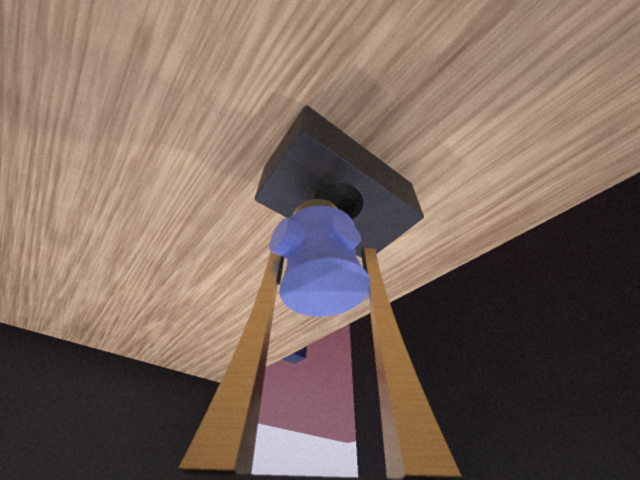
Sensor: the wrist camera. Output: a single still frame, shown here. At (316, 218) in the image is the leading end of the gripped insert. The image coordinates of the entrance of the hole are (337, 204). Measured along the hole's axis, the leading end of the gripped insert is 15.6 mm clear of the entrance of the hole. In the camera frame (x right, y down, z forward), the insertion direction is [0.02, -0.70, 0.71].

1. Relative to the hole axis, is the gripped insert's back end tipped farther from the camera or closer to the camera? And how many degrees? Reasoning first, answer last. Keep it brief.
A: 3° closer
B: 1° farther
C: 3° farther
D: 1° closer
If it were straight, the gripped insert would be seen about 40° from end-on
It's seen about 37° from end-on
Its back end leans 40 - 37 = 3° closer to the camera, so its tip points farther from the camera
So: A
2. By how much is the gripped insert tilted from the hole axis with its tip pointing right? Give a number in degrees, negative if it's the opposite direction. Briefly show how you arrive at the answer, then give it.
Tip at (316, 218)
50 mm back along its center line: (324, 281)
If it were straight, that would be at (313, 285)
The difference has a component of 11.2 px right
At about 2.09 px/mm, that's 11.2 / 2.09 = 5.4 mm
Its back end leans asin(5.4 / 50) = 6° that way, so its tip points left
So: -6
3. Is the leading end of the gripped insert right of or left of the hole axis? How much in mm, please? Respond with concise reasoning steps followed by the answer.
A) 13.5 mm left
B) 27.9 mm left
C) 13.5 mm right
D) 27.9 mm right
Tip at (316, 218), hole at (337, 204)
Gap along the axis ≈ 15.6 mm
Pushed straight in, it lands at (317, 202)
Its miss has a component of 21.0 px left
Scale that way ≈ 1.55 px/mm
Offset = 21.0 / 1.55 = 13.5 mm
So: A
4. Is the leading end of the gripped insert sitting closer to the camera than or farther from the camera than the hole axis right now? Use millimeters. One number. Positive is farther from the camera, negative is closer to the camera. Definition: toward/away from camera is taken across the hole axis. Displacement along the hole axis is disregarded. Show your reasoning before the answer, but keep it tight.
Tip at (316, 218), hole at (337, 204)
Gap along the axis ≈ 15.6 mm
Pushed straight in, it lands at (317, 202)
Its miss has a component of 2.0 px closer to the camera
Scale that way ≈ 1.24 px/mm
Offset = 2.0 / 1.24 = 1.6 mm
So: -1.6
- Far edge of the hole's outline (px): (337, 223)
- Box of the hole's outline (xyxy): [312, 182, 363, 223]
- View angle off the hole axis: 38°
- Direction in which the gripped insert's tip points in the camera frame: [-0.08, -0.66, 0.75]
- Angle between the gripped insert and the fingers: 6°
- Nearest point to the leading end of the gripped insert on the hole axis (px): (338, 220)
